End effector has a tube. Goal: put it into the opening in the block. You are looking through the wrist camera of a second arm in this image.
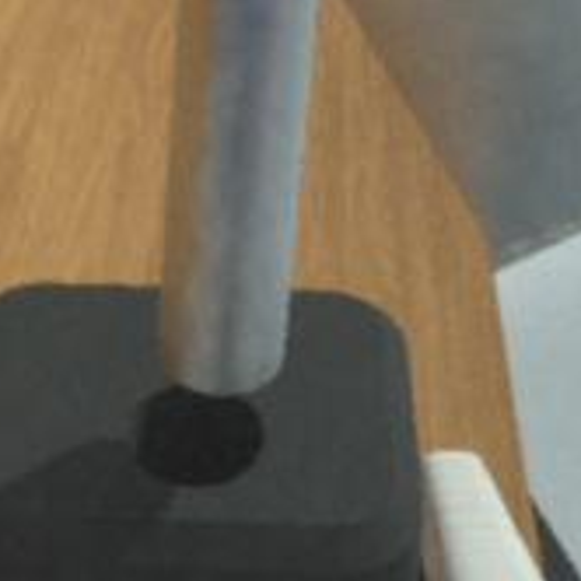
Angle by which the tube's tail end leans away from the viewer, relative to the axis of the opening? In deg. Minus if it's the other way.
1

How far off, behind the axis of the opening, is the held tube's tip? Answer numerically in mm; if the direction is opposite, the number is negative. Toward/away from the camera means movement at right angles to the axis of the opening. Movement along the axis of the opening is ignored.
0.5
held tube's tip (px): (220, 348)
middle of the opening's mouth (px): (196, 433)
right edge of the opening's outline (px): (264, 434)
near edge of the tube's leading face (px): (220, 394)
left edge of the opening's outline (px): (127, 432)
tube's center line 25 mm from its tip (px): (242, 52)

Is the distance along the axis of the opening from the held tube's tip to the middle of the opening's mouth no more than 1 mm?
no
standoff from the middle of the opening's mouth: 7.6 mm
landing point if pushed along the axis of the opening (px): (219, 428)
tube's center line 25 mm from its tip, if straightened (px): (221, 56)
